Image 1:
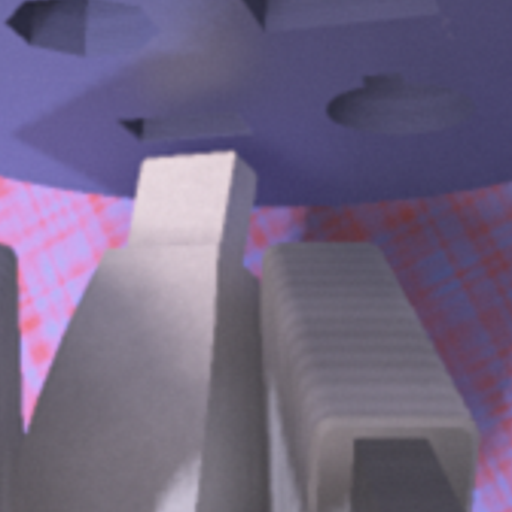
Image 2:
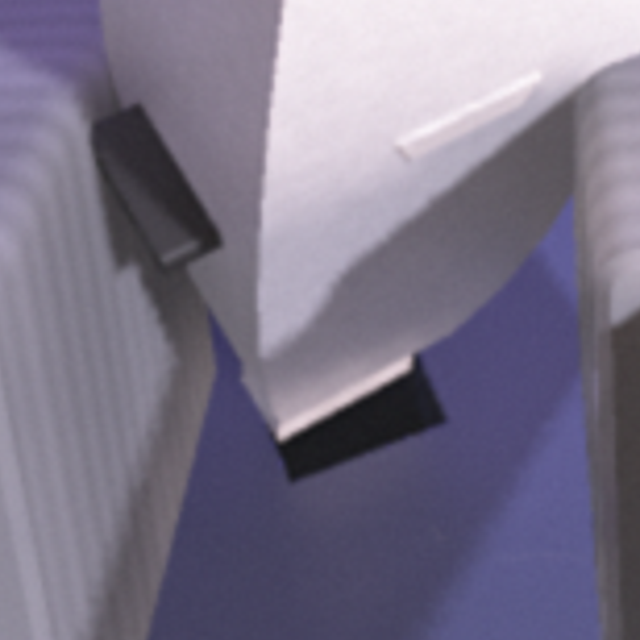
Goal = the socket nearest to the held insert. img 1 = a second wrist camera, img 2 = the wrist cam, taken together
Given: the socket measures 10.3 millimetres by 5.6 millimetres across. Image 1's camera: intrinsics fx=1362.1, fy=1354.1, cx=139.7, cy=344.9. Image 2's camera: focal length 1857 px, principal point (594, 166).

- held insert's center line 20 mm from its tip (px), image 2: (344, 240)
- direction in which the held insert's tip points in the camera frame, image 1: [0.17, -0.95, 0.28]
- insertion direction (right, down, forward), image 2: [-0.05, 0.54, 0.84]
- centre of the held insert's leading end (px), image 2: (325, 376)
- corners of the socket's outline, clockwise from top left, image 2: (258, 403), (413, 345), (447, 420), (289, 481)
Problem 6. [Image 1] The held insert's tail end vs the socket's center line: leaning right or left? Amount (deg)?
7° left
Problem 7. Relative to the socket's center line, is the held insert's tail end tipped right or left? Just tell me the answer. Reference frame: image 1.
left
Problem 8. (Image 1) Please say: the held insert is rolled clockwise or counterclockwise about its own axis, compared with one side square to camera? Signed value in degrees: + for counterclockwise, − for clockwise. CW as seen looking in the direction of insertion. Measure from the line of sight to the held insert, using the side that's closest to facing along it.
32
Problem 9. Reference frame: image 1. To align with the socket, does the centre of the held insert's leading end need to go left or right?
left
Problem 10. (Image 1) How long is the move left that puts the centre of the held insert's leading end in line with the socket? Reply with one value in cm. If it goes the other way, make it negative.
0.1
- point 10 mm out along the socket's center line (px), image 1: (180, 239)
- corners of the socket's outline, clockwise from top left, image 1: (118, 121), (232, 111), (252, 133), (142, 141)
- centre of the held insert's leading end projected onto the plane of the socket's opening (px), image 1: (201, 131)
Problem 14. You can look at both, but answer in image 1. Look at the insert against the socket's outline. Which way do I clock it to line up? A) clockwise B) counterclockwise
A
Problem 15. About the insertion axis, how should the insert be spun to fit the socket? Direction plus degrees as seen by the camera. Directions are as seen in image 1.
CW 10°
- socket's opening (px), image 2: (353, 412)
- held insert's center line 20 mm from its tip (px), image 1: (161, 385)
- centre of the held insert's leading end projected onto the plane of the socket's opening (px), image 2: (329, 399)
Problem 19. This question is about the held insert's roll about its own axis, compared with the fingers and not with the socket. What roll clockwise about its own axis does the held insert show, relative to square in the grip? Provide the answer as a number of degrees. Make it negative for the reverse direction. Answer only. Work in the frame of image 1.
-30
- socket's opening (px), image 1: (185, 127)
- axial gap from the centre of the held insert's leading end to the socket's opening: 0.3 cm
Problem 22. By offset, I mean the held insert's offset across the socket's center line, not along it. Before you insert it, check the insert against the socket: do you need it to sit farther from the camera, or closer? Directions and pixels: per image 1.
Closer
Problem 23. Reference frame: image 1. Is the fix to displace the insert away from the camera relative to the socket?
No
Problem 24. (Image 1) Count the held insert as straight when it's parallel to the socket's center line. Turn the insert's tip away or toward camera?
toward
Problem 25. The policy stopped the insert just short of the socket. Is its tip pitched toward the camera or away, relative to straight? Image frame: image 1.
Its tip is pitched away from the camera.
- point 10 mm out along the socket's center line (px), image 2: (342, 336)
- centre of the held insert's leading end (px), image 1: (200, 166)
